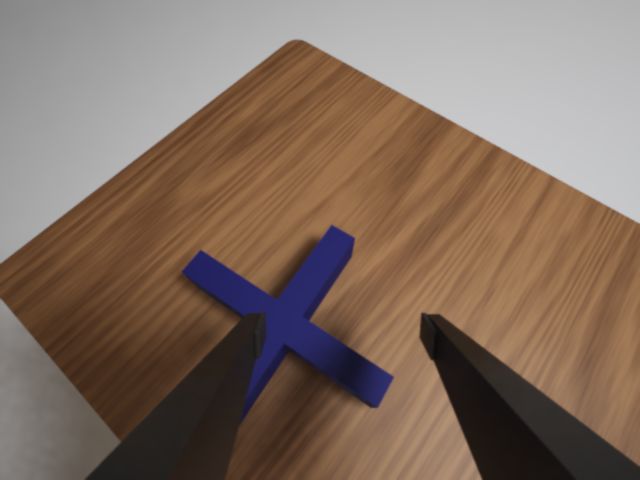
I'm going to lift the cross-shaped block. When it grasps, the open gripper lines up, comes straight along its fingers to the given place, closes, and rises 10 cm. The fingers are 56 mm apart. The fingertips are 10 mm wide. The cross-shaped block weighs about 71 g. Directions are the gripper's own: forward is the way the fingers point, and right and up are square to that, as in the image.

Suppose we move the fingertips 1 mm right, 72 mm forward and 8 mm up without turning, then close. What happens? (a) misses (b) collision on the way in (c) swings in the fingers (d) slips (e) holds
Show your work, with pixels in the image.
Open fingertips: [288, 249] and [388, 250]
Their height above the table: 12 mm
Way in: clear.
The fingers overlap it by 22 mm from their tips.
Width at the pads: 30 mm
Once gripped, the pads press on it head-on.
Weight: about 71 g
Center of mass: [283, 326]
The pads can hold that.
Answer: e

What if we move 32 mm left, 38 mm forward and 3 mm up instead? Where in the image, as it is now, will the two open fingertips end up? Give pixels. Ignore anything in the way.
[210, 279] and [330, 279]

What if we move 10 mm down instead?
[267, 348] and [417, 349]

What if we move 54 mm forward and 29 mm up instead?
[281, 218] and [395, 219]

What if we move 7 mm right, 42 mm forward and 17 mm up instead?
[294, 247] and [414, 247]

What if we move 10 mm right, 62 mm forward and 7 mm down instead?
[302, 280] and [406, 280]

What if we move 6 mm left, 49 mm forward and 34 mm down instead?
[272, 338] and [379, 339]

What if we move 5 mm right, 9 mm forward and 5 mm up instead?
[281, 301] and [426, 301]

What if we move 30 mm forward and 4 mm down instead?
[277, 300] and [401, 301]
